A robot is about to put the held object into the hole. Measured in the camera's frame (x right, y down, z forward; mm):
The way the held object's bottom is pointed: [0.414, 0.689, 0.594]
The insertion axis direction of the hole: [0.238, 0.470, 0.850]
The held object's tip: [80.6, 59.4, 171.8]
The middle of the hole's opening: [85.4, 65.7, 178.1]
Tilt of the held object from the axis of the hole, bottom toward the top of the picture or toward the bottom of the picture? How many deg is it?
down, 18.4°

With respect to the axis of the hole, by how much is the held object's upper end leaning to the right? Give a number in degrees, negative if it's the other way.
-11.5

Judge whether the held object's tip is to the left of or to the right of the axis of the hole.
left

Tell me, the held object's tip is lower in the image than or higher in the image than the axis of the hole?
higher
